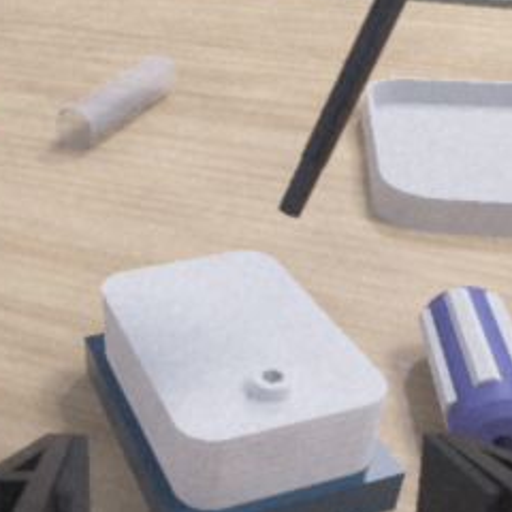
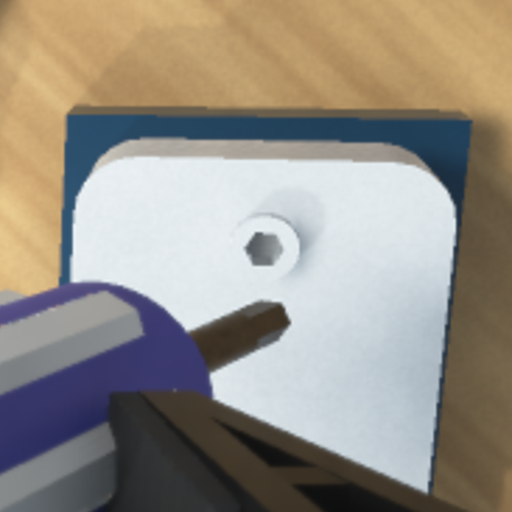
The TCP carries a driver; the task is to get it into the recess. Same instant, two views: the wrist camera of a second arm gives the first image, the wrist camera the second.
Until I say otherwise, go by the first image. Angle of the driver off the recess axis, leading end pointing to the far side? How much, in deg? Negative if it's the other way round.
-10
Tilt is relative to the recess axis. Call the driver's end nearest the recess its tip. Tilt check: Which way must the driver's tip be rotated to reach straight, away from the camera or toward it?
The tip must be rotated 10° away from the camera.
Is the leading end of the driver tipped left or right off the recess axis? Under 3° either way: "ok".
Left
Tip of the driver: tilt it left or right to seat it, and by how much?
Right by 19°
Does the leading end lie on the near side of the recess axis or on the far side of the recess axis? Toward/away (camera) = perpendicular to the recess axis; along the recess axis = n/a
Far side
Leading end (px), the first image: [288, 213]
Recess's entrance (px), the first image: [272, 376]
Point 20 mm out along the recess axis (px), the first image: [281, 295]
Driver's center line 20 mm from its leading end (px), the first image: [339, 105]
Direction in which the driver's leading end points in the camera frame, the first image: [-0.35, 0.77, 0.53]
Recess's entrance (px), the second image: [264, 249]
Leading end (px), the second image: [270, 319]
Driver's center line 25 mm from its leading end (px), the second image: [179, 361]
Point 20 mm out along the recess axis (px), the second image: [267, 280]
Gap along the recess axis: 37.1 mm
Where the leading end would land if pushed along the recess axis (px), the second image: [263, 256]
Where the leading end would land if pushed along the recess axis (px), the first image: [270, 373]
